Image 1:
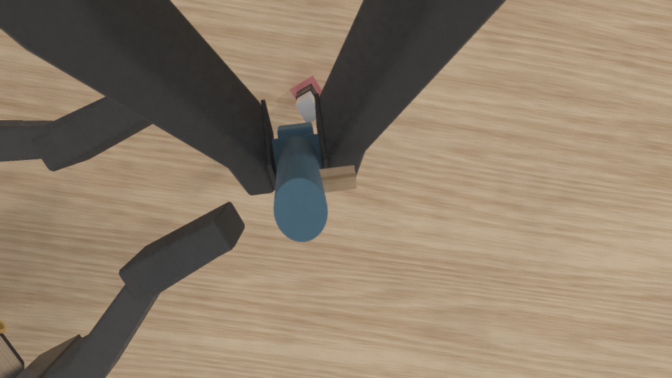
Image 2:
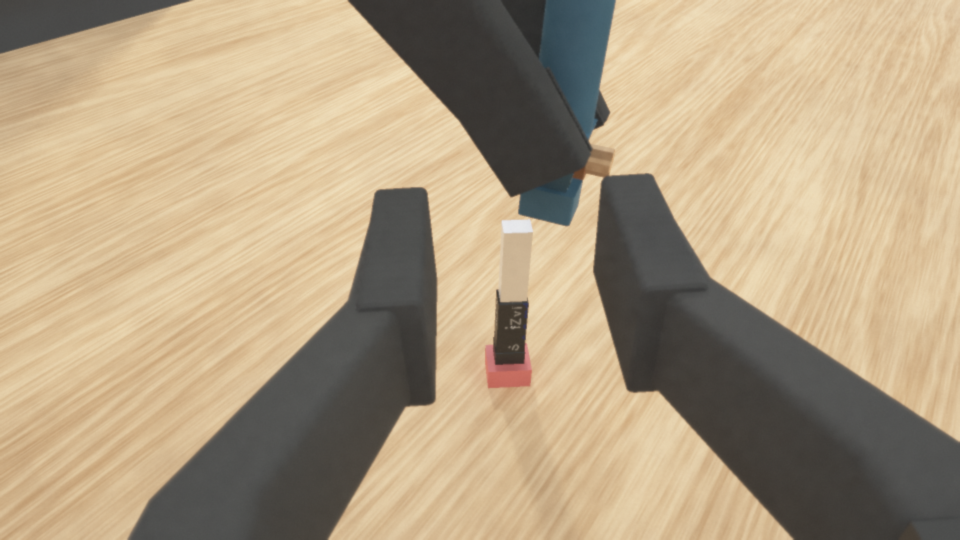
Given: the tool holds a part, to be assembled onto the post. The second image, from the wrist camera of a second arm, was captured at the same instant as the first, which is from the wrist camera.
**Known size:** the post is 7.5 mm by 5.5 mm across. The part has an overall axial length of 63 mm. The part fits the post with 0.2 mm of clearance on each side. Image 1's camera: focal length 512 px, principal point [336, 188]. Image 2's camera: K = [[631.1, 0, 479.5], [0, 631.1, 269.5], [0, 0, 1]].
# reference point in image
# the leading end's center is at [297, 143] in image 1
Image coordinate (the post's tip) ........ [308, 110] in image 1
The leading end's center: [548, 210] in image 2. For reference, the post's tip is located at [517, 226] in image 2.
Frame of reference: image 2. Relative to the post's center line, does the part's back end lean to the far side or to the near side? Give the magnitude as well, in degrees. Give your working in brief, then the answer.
If it were straight, the part would be seen about 56° from end-on
It's seen about 58° from end-on
Its back end leans 58 - 56 = 2° to the far side, so its leading end points to the near side
Answer: Far side, 2 deg
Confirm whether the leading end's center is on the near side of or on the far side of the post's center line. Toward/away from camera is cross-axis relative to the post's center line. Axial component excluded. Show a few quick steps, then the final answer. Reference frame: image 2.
Leading end at [548, 210], post at [517, 226]
Gap along the axis ≈ 9.9 mm
Pushed straight on, it lands at [544, 243]
Its miss has a component of 14.5 px to the near side
Scale that way ≈ 2.31 px/mm
Offset = 14.5 / 2.31 = 6.3 mm
Answer: Near side
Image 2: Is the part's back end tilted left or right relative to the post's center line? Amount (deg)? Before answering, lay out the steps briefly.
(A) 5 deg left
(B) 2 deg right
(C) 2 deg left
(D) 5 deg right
Leading end at [548, 210]
30 mm back along its center line: [566, 90]
If it were straight, that would be at [560, 91]
The difference has a component of 6.1 px right
At about 4.78 px/mm, that's 6.1 / 4.78 = 1.3 mm
Its back end leans asin(1.3 / 30) = 2° that way, so its leading end points left
Answer: B
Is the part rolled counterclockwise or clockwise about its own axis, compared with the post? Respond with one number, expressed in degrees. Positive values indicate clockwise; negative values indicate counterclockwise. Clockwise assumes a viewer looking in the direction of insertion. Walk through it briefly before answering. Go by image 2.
Across its leading end, its midline runs from [523, 204] to [574, 216]
Matched to the post, that would run from [522, 209] to [574, 210]
So it's rolled about 24° clockwise
Answer: +24
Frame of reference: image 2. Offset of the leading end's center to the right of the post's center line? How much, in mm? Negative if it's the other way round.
+7.4
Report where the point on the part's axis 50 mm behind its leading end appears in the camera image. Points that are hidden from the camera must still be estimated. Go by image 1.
[299, 191]
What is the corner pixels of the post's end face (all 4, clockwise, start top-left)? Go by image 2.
[501, 220], [530, 219], [533, 232], [503, 232]
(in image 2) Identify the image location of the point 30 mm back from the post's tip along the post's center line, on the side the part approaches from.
[524, 119]
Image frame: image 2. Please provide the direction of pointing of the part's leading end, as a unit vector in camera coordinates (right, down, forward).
[-0.06, 0.79, 0.62]
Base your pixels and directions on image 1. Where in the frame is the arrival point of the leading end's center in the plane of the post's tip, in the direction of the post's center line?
[298, 138]
